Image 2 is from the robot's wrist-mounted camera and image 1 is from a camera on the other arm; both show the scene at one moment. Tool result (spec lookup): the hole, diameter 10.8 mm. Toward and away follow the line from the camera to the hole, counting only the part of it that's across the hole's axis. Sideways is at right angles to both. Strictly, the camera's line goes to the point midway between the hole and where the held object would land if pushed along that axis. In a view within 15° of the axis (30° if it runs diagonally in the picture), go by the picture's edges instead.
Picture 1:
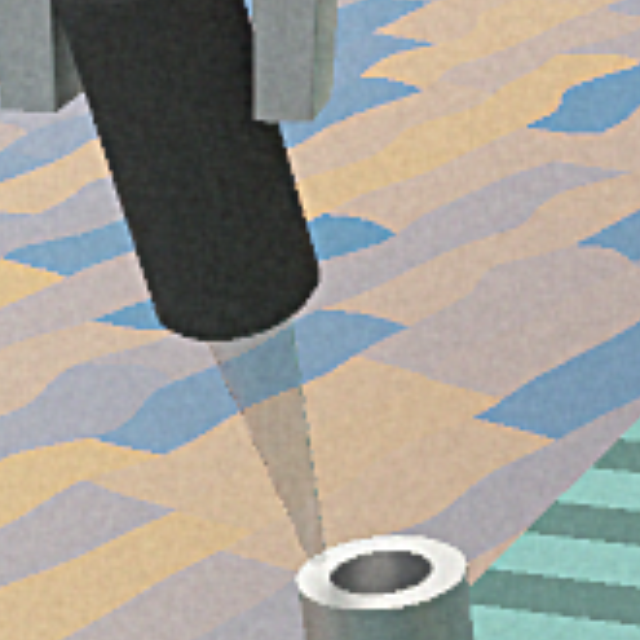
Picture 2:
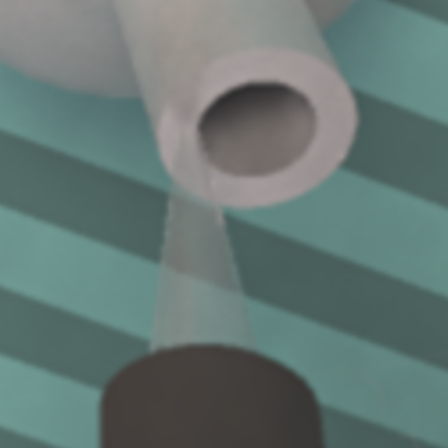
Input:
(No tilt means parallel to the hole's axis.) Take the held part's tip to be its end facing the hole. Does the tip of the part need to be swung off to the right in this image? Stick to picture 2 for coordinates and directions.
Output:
No.

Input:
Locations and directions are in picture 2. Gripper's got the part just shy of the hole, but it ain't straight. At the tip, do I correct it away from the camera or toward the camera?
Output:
Away

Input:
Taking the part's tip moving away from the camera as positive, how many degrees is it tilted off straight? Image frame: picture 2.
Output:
-7°

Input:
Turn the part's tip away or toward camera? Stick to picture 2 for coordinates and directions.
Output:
away

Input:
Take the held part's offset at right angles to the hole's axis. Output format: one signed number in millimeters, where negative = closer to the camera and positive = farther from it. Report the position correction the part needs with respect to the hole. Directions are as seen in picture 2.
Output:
3.1

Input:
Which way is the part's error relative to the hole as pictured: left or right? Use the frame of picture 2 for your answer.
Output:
Left
